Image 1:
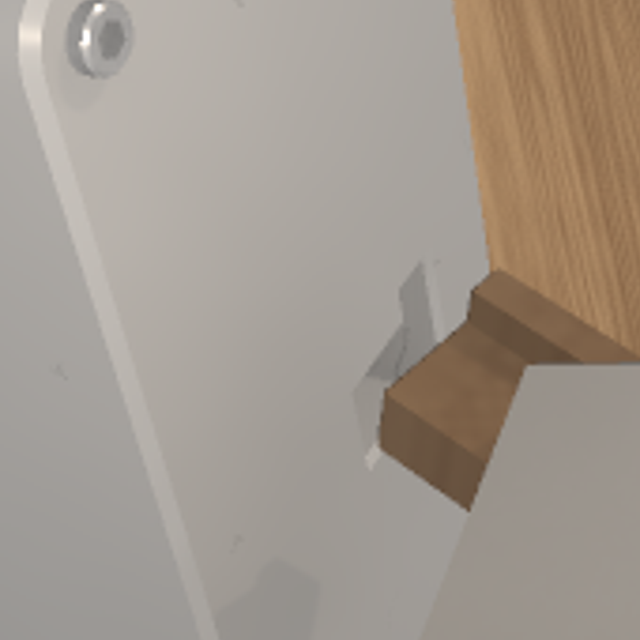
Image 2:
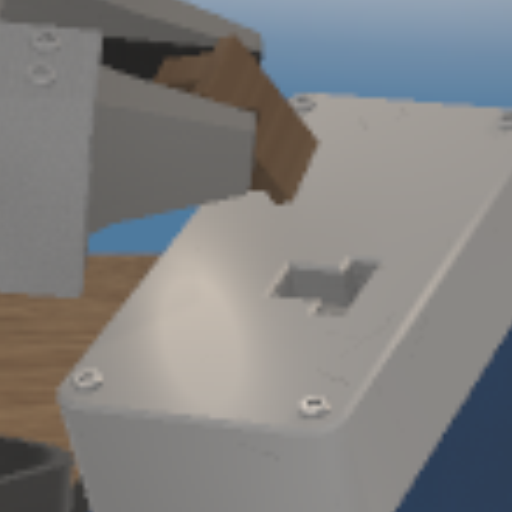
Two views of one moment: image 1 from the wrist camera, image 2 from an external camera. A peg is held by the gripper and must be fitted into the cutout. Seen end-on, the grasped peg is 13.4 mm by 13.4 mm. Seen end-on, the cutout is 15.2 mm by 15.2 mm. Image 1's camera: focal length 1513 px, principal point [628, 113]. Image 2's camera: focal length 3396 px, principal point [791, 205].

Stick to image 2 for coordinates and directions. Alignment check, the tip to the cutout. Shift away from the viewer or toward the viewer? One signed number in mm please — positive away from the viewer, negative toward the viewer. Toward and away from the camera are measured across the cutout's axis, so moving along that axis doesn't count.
-18.0

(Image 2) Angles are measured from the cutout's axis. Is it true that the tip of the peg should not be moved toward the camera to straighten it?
No

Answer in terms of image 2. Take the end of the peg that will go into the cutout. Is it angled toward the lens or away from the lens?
Away from the lens

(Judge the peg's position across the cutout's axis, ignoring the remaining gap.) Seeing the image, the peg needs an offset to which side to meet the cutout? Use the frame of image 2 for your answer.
The right

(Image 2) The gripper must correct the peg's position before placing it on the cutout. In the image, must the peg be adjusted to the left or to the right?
To the right

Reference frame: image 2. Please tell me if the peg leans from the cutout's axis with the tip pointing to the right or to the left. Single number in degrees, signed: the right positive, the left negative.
20
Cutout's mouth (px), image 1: [403, 371]
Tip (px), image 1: [433, 369]
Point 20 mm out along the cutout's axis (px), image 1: [605, 412]
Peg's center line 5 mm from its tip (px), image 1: [483, 402]
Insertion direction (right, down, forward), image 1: [-0.94, -0.13, 0.31]
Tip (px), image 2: [274, 177]
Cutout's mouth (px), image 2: [319, 282]
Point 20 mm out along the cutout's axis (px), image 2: [295, 183]
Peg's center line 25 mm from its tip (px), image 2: [197, 79]
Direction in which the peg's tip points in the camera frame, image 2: [0.41, 0.64, 0.65]
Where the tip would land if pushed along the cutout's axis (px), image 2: [288, 229]
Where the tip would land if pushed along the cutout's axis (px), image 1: [312, 344]
